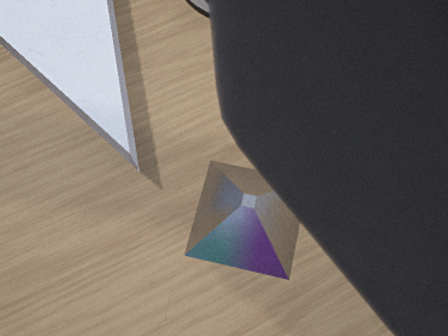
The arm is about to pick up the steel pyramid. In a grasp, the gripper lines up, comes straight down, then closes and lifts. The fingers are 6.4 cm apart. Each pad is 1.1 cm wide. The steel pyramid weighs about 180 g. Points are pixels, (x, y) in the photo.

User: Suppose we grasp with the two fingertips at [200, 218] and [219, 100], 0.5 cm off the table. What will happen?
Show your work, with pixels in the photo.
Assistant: Way in: a finger hits the steel pyramid at [210, 226].
Answer: A finger hits the steel pyramid on the way in.
